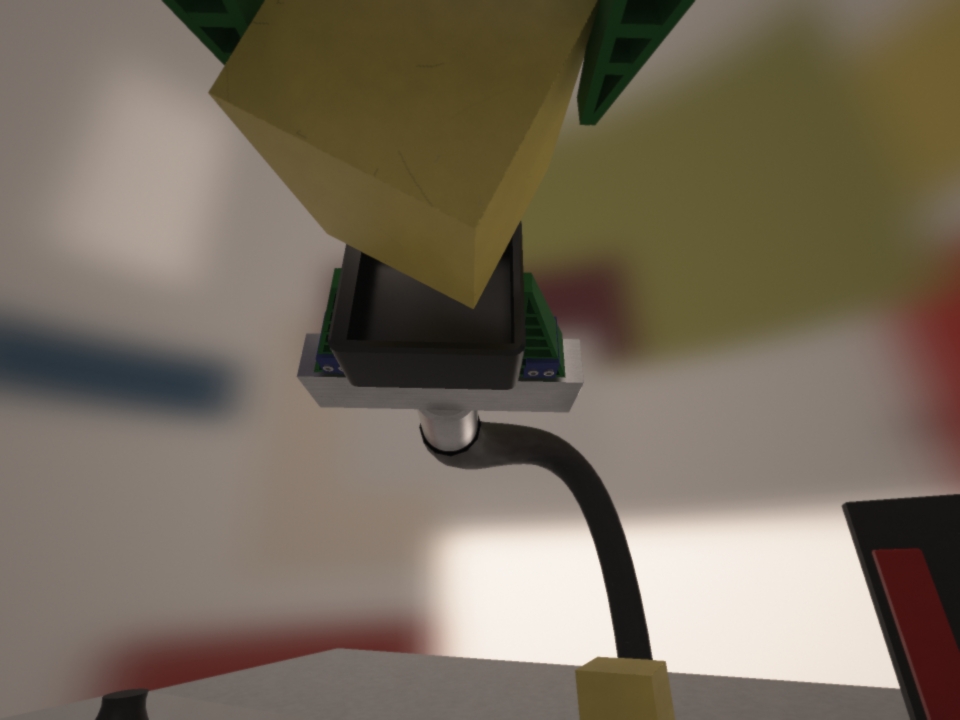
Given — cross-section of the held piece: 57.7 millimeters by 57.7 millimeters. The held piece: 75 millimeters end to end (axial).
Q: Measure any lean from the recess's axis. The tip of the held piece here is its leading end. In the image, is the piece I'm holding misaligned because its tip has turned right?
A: Yes
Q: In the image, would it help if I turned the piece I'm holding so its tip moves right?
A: No
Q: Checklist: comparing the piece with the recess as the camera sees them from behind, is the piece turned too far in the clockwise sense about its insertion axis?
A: Yes
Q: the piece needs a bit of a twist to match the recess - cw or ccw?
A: ccw
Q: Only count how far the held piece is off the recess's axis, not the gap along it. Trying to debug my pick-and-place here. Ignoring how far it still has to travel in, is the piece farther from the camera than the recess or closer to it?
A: Farther
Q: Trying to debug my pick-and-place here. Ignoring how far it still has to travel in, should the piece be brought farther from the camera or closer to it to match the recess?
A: Closer
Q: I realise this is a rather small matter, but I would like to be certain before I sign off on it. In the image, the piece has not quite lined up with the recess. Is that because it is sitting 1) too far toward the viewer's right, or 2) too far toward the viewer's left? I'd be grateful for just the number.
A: 1
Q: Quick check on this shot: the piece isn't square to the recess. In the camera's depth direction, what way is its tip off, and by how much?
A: Away from the camera, 22°
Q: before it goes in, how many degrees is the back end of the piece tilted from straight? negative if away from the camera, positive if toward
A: +22°
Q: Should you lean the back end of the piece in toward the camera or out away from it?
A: away
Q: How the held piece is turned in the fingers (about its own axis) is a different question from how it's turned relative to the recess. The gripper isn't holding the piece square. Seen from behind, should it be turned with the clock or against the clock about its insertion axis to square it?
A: It should be turned against the clock.
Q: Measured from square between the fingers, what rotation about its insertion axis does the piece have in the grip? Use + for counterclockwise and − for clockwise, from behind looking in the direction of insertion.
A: -26°
